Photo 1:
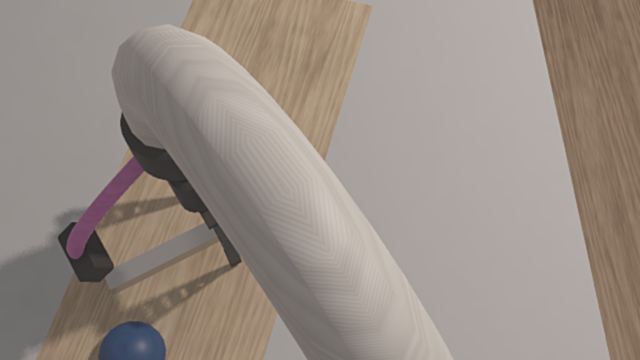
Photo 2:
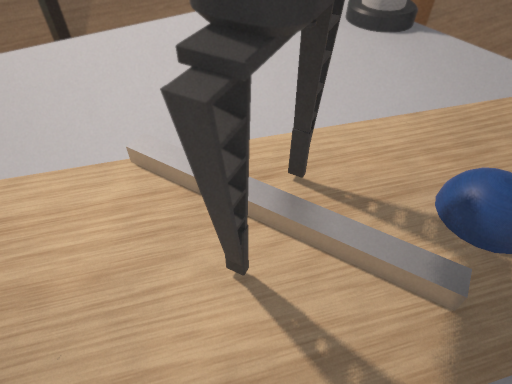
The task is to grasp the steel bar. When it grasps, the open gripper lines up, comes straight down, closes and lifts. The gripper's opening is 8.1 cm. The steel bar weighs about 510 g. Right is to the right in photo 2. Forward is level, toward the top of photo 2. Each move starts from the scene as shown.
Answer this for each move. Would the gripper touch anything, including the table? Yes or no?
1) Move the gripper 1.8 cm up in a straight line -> No
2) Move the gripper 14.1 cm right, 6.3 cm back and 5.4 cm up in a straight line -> No
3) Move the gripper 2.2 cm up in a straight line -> No
